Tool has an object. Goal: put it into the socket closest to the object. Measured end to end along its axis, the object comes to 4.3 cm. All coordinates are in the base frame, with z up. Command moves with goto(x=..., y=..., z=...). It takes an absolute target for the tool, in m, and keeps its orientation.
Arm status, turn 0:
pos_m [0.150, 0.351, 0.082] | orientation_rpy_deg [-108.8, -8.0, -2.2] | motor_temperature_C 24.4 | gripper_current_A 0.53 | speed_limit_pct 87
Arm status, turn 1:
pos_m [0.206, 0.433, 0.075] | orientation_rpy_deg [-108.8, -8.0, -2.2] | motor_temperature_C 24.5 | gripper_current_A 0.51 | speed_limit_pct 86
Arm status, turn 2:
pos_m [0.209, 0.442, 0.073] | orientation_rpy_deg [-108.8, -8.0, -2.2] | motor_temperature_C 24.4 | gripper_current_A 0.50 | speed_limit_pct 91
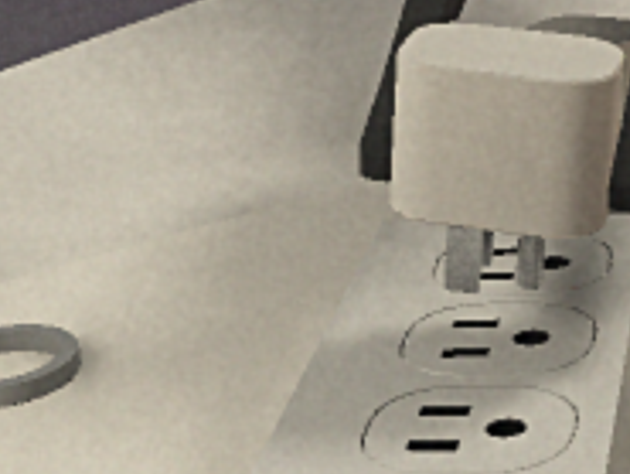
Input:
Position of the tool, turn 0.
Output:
[0.150, 0.351, 0.082]

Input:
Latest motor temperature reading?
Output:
24.4 C
